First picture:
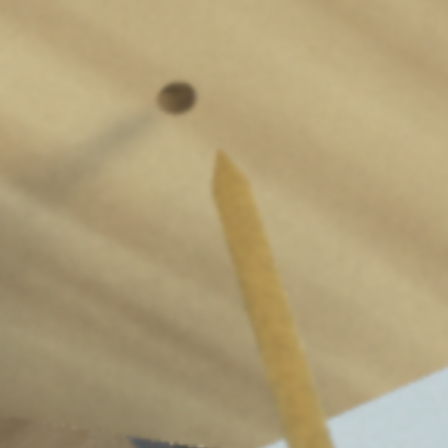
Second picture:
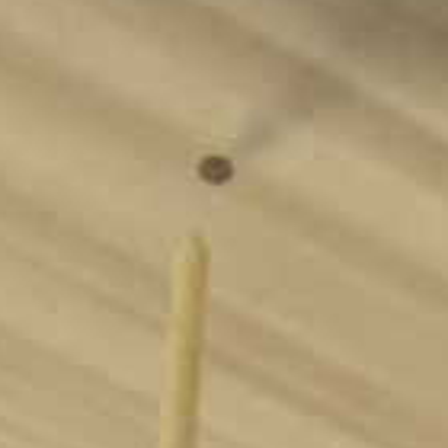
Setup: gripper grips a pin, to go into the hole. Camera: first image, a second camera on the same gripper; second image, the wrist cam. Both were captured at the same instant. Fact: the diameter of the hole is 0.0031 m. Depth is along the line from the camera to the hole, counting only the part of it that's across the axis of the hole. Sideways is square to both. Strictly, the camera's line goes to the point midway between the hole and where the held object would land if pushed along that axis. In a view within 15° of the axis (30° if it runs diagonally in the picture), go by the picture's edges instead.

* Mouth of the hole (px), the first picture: (176, 98)
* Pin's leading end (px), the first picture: (219, 150)
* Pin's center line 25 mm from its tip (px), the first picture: (297, 404)
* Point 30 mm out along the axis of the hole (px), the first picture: (264, 362)
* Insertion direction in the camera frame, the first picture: [0.00, -0.52, 0.85]
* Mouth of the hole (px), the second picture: (215, 170)
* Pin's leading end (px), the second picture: (194, 230)
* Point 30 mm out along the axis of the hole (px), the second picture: (203, 392)
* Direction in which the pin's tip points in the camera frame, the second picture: [0.01, -0.66, 0.75]
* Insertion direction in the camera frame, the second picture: [0.01, -0.71, 0.71]
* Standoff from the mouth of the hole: 7.9 mm
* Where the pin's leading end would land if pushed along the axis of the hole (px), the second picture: (198, 177)
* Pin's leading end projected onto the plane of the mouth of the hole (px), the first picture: (198, 90)

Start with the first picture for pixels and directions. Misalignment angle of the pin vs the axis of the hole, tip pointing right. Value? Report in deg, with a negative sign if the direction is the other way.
1.4

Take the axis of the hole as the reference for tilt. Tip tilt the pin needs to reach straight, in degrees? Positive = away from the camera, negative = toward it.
+3.4°

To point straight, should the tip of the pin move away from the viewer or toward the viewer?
away

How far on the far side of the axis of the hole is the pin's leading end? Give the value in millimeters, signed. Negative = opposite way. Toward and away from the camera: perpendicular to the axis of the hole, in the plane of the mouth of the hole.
-0.1
